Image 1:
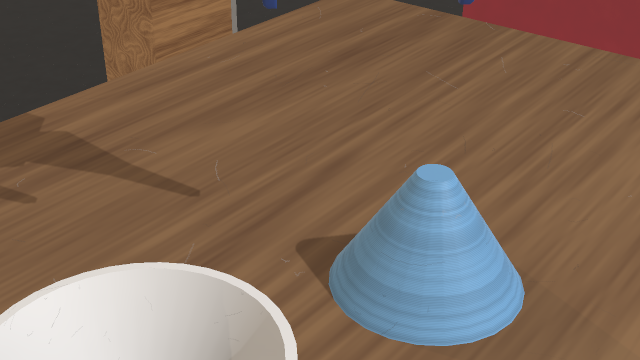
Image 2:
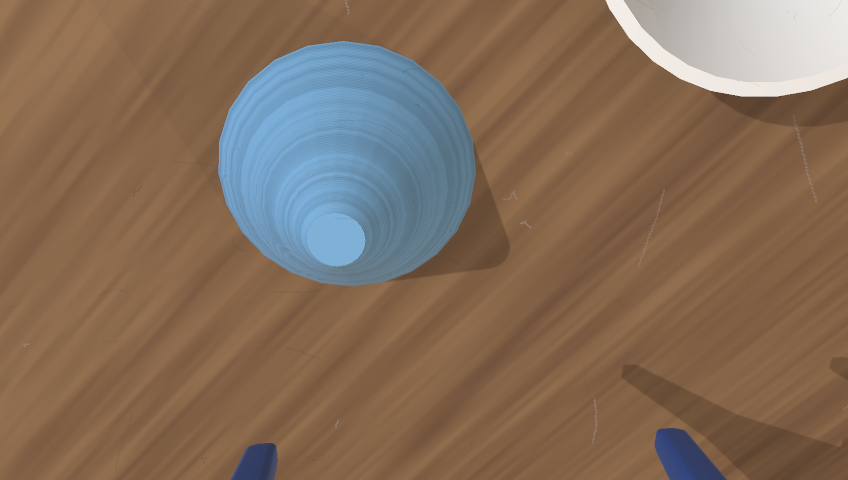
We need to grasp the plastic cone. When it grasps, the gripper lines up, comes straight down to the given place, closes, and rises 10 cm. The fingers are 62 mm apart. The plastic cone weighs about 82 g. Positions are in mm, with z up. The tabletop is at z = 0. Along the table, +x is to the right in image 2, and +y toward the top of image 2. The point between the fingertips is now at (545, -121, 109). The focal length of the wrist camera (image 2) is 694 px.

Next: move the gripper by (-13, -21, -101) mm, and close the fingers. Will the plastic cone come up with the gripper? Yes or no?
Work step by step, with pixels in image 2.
Open fingertips: (291, 281) and (493, 275)
Their height above the table: 9 mm
Way in: clear.
The fingers overlap it by 6 mm from their tips.
They only catch its edge, so the first finger pushes it aside.
Answer: No

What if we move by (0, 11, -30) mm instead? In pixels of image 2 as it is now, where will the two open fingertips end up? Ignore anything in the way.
(295, 300) and (610, 290)

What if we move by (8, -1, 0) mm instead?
(325, 454) and (700, 440)
